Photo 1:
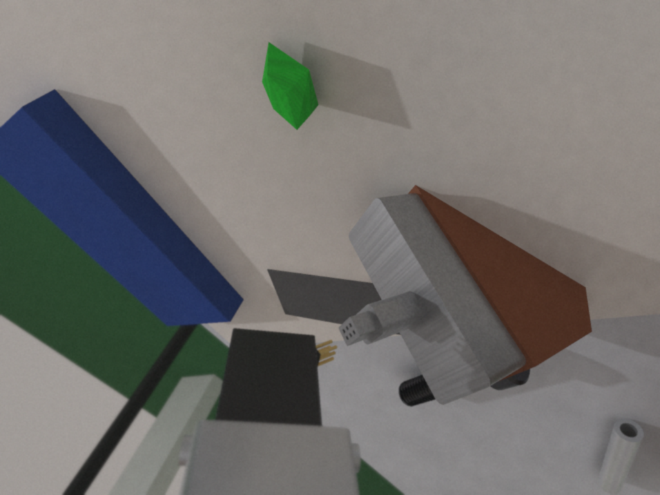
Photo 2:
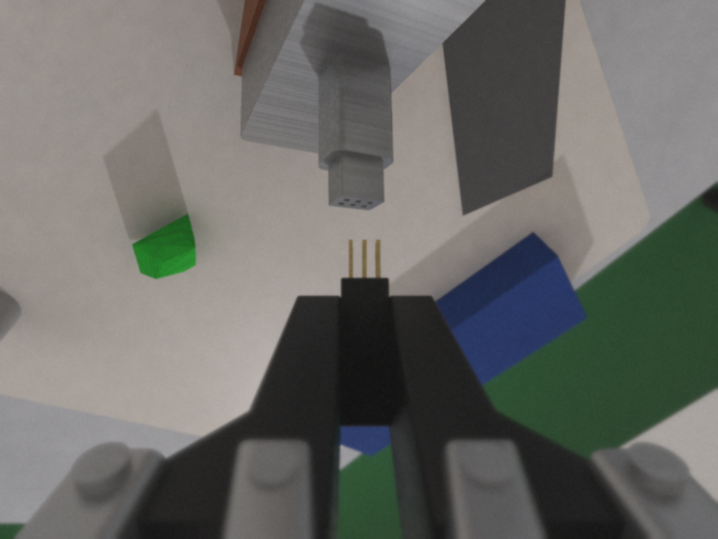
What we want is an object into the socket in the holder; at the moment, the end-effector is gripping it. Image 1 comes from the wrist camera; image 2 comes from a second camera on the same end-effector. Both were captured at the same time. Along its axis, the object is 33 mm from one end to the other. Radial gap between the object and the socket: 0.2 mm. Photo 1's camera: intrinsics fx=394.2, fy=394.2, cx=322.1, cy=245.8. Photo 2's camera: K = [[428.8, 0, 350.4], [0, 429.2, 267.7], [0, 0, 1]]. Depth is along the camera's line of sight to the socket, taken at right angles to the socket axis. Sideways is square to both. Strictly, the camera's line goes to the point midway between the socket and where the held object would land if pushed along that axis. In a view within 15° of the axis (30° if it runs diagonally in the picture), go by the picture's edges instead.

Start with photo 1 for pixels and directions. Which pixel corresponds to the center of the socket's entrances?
[348, 331]
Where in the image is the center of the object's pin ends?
[332, 349]
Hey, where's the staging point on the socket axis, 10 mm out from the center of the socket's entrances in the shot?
[323, 340]
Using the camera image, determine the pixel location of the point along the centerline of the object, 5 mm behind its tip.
[319, 354]
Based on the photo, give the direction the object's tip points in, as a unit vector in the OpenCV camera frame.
[0.81, -0.17, 0.56]
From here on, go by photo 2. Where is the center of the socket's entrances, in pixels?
[356, 203]
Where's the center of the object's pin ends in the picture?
[364, 241]
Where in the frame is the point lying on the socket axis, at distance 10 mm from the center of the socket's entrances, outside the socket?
[356, 252]
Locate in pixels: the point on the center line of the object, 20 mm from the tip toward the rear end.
[364, 349]
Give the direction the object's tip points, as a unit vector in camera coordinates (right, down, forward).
[0.00, -0.99, 0.17]
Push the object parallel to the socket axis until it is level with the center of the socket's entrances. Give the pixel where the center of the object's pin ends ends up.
[363, 198]
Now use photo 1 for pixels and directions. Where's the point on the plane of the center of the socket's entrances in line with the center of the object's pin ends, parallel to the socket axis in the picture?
[353, 341]
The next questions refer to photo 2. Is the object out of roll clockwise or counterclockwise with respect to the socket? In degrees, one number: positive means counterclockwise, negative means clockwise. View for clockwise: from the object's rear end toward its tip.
25
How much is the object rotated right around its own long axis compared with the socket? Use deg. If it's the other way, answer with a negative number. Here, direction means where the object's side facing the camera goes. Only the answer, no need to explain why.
-25
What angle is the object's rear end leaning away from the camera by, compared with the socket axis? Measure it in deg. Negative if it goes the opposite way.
-1
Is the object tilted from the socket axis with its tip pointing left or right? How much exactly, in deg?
1 degree right
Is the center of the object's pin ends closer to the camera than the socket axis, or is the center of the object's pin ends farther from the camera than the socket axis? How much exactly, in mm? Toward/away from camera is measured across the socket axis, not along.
3 mm closer
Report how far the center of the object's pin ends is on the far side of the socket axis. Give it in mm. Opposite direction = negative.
-3
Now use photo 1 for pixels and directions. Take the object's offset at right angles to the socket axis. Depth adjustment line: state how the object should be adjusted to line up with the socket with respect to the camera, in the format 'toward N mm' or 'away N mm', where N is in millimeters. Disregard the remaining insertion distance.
away 1 mm
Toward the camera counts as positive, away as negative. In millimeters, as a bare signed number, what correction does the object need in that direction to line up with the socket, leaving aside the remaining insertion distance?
-1
